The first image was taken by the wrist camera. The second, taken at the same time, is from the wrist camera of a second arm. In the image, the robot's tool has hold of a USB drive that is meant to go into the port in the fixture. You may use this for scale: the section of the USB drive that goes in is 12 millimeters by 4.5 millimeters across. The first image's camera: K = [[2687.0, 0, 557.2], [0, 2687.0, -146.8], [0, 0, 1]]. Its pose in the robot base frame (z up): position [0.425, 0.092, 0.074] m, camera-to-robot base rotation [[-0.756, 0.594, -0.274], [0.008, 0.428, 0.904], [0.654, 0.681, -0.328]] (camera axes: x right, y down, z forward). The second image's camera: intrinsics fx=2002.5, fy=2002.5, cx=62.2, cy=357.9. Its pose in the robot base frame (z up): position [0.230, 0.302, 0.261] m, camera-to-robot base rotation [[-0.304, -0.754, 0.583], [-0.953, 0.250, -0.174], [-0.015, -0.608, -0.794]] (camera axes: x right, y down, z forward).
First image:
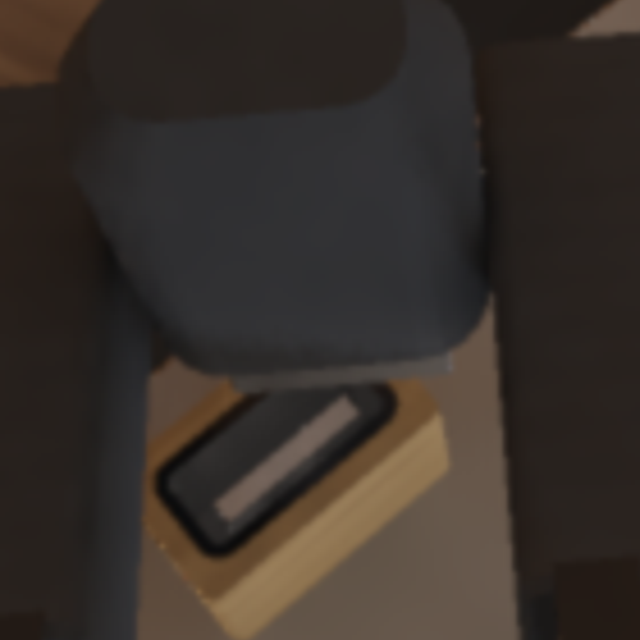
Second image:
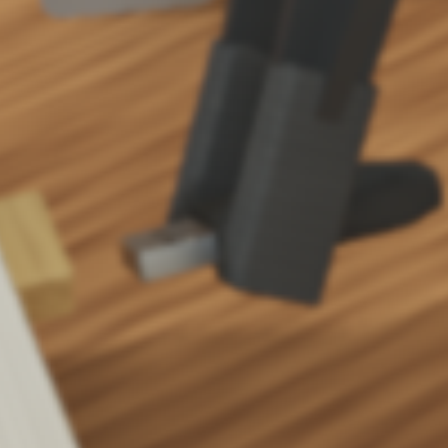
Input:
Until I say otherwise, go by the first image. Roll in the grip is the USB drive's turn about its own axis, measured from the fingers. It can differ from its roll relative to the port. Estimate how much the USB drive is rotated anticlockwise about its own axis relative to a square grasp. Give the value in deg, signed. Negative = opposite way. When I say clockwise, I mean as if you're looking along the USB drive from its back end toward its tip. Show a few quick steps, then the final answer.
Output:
Across its tip, its midline runs from (232, 355) to (449, 335)
Square in the fingers, that would run from (232, 355) to (449, 335)
So it's rolled about 0°
Final answer: 0
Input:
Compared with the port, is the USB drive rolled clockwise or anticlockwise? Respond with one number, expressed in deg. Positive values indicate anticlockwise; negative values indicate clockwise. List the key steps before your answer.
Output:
Across its tip, its midline runs from (232, 355) to (449, 335)
Matched to the port, that would run from (256, 416) to (424, 276)
So it's rolled about 36° clockwise
Final answer: -36
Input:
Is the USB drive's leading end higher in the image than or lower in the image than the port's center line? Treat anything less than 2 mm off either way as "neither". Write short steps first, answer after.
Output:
Tip at (341, 345), port at (276, 443)
Gap along the axis ≈ 9.7 mm
Pushed straight in, it lands at (354, 388)
Its miss has a component of 54.3 px toward the top of the picture
Scale that way ≈ 17.02 px/mm
Offset = 54.3 / 17.02 = 3.2 mm
Final answer: Higher
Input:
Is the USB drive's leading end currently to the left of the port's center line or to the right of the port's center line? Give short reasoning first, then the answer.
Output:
Tip at (341, 345), port at (276, 443)
Gap along the axis ≈ 9.7 mm
Pushed straight in, it lands at (354, 388)
Its miss has a component of 76.2 px to the right
Scale that way ≈ 17.11 px/mm
Offset = 76.2 / 17.11 = 4.5 mm
Final answer: Right
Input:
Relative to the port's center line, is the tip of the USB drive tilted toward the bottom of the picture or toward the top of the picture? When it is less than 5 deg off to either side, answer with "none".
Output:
none
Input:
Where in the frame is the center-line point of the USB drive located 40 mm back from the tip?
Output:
(266, 99)
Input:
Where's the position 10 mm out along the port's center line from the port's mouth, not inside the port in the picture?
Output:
(257, 401)
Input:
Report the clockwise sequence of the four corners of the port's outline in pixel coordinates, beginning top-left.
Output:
(164, 481), (333, 342), (386, 405), (217, 547)
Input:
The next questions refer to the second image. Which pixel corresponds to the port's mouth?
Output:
(55, 251)
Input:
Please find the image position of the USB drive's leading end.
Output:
(129, 260)
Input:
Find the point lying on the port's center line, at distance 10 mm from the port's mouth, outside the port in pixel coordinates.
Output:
(119, 235)
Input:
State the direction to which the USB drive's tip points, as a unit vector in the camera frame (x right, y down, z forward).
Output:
[-0.95, 0.25, -0.17]
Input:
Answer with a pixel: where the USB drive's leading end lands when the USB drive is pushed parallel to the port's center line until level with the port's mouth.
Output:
(67, 276)
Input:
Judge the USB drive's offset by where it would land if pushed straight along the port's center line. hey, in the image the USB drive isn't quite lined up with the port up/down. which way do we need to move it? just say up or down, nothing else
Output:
up
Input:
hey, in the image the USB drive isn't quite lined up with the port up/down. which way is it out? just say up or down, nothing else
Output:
down
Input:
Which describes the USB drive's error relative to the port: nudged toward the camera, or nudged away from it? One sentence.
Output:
It's nudged toward the camera.
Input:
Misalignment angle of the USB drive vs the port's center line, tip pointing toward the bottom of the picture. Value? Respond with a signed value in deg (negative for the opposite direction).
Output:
0
